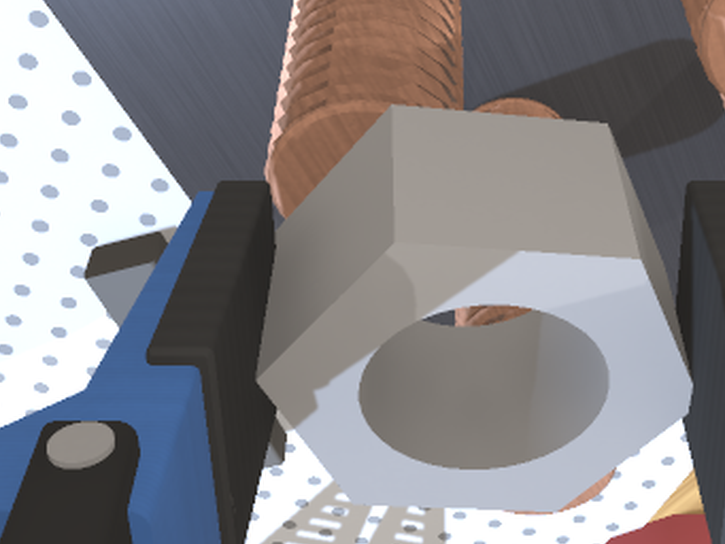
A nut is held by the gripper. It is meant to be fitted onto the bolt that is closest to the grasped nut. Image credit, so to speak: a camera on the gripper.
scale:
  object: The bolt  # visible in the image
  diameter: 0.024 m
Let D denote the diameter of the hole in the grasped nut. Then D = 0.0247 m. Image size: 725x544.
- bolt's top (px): [366, 185]
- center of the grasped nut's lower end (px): [471, 250]
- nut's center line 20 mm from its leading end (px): [484, 389]
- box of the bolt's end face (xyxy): [273, 111, 458, 253]
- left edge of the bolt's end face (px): [273, 184]
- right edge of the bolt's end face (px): [458, 187]
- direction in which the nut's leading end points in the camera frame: [-0.07, -0.64, 0.76]
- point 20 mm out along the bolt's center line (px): [357, 307]
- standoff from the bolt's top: 11 mm
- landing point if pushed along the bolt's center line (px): [469, 187]

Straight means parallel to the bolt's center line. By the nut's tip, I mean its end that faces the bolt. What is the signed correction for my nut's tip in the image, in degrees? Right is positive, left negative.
2°

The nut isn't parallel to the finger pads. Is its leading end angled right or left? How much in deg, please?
left, 4 degrees

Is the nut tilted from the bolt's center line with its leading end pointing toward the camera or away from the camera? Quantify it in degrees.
toward, 1 degree

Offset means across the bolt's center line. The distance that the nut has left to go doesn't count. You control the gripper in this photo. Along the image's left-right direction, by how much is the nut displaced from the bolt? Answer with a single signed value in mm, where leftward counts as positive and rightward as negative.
-12 mm

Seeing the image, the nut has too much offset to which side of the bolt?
The right
